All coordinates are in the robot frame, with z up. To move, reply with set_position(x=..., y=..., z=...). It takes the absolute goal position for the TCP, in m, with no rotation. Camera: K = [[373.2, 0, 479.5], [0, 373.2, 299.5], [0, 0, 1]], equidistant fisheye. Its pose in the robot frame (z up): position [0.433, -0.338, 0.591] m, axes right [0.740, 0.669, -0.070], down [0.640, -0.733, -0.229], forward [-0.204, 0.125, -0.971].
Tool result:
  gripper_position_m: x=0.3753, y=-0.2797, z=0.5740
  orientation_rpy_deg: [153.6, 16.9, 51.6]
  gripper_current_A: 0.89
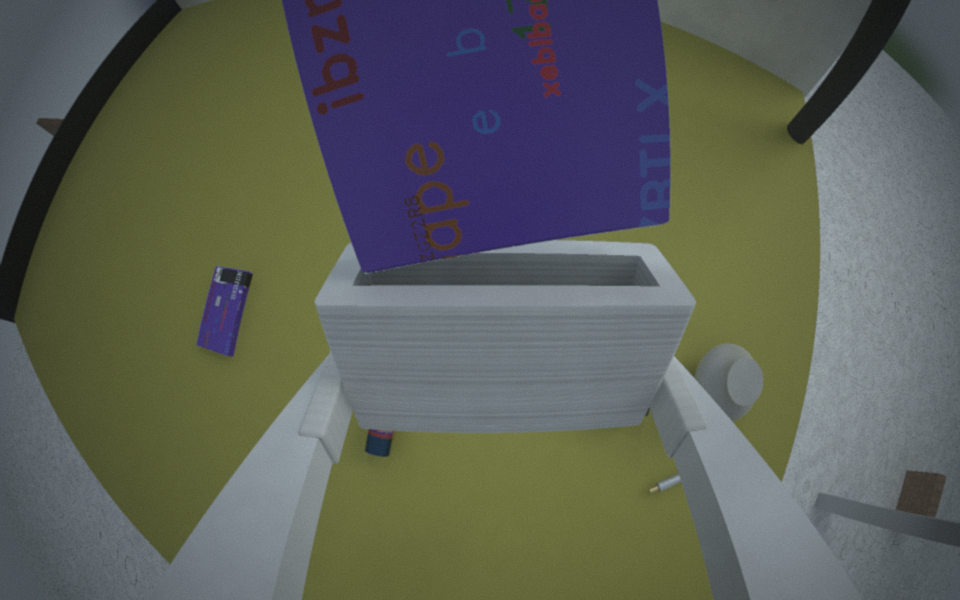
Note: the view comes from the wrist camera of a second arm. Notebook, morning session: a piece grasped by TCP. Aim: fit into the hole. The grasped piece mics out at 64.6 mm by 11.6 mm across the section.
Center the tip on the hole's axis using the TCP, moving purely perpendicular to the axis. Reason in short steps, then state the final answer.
Now at x=0.3753, y=-0.2797, z=0.5740
Move by x=-0.0002, y=-0.0014, z=0.0009
x: 0.3753 - 0.0002 = 0.3751
y: -0.2797 - 0.0014 = -0.2811
z: 0.5740 + 0.0009 = 0.5749
Answer: set_position(x=0.3751, y=-0.2811, z=0.5749)
